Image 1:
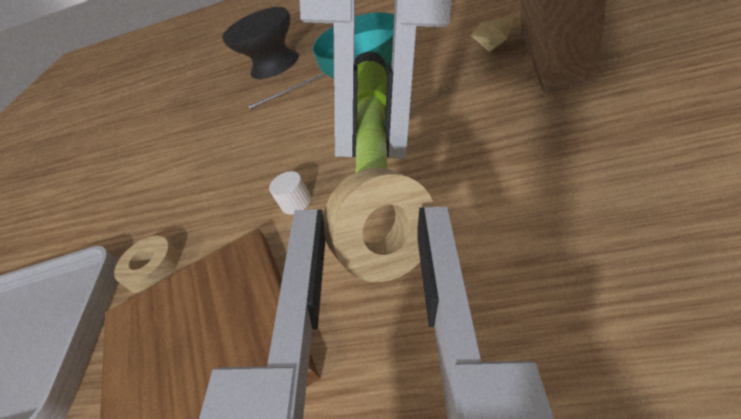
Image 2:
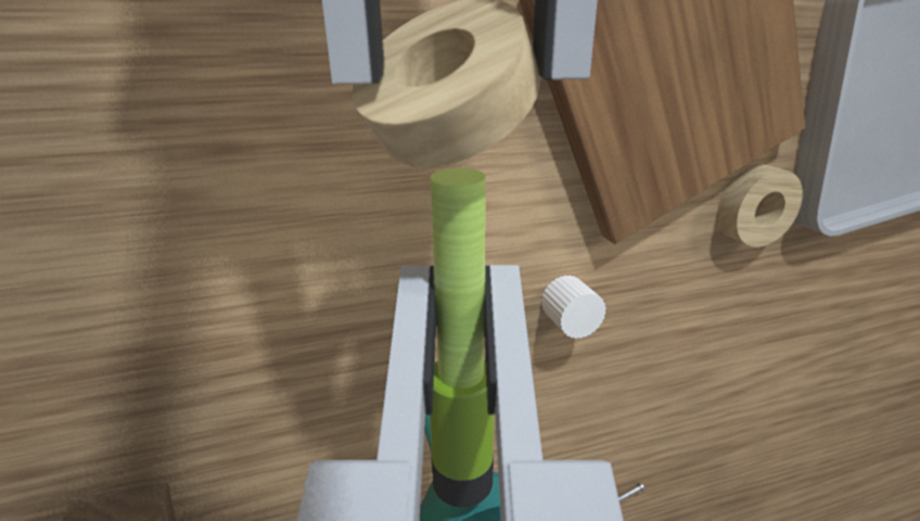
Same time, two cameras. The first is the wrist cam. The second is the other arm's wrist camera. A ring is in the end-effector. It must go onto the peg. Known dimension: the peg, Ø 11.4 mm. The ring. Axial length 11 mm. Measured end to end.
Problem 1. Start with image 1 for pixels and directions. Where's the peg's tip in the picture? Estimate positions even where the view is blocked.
(372, 184)

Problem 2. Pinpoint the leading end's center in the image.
(373, 219)

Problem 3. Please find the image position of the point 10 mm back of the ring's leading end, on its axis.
(385, 229)

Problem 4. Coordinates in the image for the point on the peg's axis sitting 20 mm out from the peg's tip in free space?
(373, 226)

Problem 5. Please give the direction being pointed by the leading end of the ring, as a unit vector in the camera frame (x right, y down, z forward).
[-0.38, -0.28, 0.88]

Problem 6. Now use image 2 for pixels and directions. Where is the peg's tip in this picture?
(458, 176)

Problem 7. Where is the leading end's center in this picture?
(456, 103)

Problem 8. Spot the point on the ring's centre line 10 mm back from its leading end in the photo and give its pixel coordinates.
(436, 61)

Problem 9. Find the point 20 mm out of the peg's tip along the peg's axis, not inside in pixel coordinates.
(456, 73)

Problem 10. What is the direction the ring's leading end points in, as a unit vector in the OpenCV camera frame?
[0.36, 0.54, 0.76]

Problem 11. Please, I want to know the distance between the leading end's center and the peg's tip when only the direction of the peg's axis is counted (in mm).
14 mm

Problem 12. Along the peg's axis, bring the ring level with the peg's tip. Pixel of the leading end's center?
(457, 172)

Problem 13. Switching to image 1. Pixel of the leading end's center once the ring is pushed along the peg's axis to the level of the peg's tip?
(372, 190)

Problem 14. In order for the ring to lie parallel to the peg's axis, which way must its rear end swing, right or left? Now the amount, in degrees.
Left, 22°

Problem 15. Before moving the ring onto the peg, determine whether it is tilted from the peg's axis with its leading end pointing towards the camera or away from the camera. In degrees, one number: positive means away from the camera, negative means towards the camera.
+25

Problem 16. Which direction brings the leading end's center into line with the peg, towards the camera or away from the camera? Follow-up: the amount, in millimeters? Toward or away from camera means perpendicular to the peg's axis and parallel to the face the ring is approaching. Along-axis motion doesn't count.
Towards, 3 mm

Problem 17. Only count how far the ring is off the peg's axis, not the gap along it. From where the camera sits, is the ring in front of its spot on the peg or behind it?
behind
